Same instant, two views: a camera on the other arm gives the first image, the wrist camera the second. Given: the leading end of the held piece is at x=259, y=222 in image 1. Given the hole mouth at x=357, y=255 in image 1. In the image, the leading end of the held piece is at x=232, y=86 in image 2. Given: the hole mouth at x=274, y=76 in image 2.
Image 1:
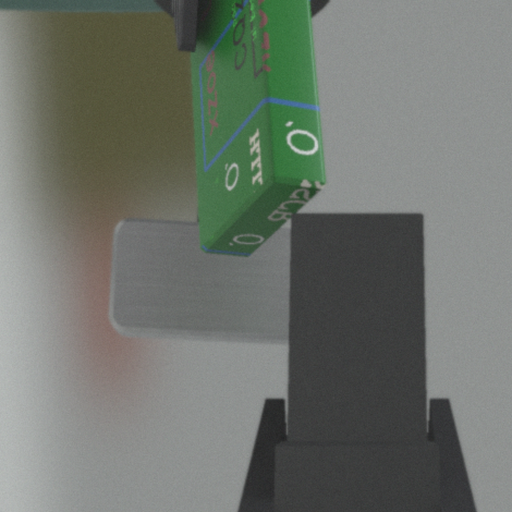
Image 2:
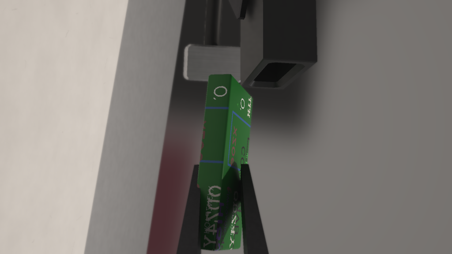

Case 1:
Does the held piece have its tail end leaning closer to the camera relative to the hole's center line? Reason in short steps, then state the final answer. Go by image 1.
Tip at x=259, y=222
30 mm back along its center line: x=248, y=60
If it were straight, that would be at x=264, y=56
The difference has a component of 4.1 px farther from the camera
At about 2.9 px/mm, that's 4.1 / 2.9 = 1.4 mm
Its tail end leans asin(1.4 / 30) = 3° that way, so its tip points closer to the camera
=> no
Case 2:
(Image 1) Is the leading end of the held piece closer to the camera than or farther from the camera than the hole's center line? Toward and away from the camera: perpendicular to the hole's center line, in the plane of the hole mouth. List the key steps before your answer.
Tip at x=259, y=222, hole at x=357, y=255
Gap along the axis ≈ 3.0 mm
Pushed straight in, it lands at x=259, y=240
Its miss has a component of 14.1 px closer to the camera
Scale that way ≈ 1.97 px/mm
Offset = 14.1 / 1.97 = 7.2 mm
=> closer
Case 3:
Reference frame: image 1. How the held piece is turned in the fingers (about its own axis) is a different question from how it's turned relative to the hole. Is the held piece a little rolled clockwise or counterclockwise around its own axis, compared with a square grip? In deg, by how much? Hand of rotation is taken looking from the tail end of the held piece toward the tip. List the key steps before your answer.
Across its tip, its midline runs from x=236, y=219 to x=282, y=225
Square in the fingers, that would run from x=234, y=223 to x=284, y=222
So it's rolled about 19° counterclockwise
=> counterclockwise, 19°
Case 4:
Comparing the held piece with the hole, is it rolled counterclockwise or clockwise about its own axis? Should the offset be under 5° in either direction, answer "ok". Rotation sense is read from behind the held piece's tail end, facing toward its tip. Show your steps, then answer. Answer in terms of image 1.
Across its tip, its midline runs from x=236, y=219 to x=282, y=225
Matched to the hole, that would run from x=234, y=224 to x=284, y=220
So it's rolled about 28° counterclockwise
=> counterclockwise
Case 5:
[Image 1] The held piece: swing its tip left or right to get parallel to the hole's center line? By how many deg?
left, 5°
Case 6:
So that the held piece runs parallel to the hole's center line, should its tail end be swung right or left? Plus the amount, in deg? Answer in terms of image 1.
right, 5°
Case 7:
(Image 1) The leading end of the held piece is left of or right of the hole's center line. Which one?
left
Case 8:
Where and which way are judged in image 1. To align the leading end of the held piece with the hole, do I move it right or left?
right
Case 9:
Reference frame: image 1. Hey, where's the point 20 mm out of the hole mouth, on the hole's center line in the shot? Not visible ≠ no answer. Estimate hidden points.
x=357, y=146
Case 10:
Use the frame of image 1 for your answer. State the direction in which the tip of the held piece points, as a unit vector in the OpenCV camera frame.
[0.09, 0.95, -0.31]
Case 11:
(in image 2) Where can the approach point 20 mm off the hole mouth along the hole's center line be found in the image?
x=275, y=125
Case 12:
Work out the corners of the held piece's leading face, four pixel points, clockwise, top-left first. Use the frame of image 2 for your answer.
x=210, y=74, x=230, y=74, x=251, y=96, x=233, y=96
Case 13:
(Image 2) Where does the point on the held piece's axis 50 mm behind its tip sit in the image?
x=220, y=210
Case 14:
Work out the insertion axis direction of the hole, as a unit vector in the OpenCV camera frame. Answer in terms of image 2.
[0.01, -0.99, 0.16]
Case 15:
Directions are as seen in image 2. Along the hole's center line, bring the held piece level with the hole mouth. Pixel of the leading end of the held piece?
x=232, y=79
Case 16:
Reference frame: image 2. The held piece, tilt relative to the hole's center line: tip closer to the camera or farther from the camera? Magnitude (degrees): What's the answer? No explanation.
farther, 4°
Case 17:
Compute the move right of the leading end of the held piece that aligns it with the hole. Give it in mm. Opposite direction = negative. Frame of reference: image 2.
17.1
